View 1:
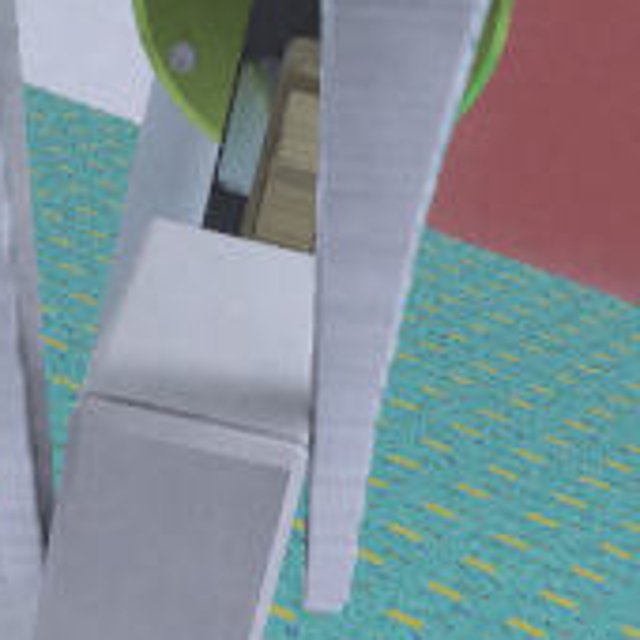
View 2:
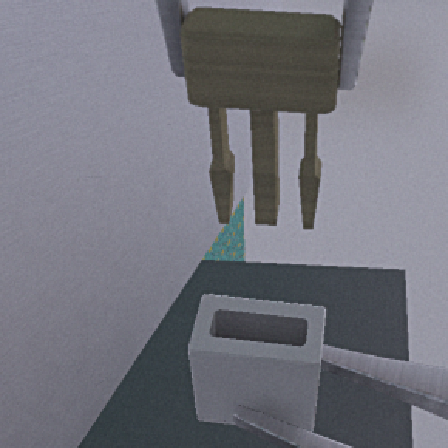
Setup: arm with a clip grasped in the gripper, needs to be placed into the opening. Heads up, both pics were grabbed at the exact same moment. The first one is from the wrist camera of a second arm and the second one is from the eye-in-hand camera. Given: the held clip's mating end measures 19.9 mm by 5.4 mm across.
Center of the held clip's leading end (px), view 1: (278, 256)
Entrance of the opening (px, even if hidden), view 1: (202, 401)
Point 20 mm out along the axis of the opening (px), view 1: (224, 305)
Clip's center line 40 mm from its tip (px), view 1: (298, 147)
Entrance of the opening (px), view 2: (259, 327)
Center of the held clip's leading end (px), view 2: (267, 215)
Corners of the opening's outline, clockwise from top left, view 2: (214, 308), (308, 319), (305, 347), (208, 336)
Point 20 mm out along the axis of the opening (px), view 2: (259, 272)
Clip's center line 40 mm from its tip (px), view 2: (262, 45)
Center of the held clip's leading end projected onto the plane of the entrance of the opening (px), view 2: (266, 311)
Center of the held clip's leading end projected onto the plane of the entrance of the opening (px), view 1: (254, 402)

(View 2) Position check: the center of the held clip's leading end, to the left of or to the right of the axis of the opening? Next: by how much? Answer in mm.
Right, 1.6 mm

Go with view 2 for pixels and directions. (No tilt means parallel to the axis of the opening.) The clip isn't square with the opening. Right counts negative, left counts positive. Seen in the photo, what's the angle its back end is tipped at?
2°

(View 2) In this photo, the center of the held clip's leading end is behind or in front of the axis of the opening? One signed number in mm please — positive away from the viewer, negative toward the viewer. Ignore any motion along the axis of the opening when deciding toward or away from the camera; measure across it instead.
+3.8

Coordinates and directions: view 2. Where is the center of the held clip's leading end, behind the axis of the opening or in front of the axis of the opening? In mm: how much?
Behind, 3.8 mm

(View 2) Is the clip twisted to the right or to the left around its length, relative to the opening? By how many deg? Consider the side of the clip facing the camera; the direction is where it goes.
Right, 2°

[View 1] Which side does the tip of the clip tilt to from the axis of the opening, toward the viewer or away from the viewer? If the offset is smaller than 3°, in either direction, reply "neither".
neither

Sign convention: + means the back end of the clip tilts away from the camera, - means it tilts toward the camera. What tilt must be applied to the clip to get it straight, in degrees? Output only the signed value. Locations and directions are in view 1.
-2
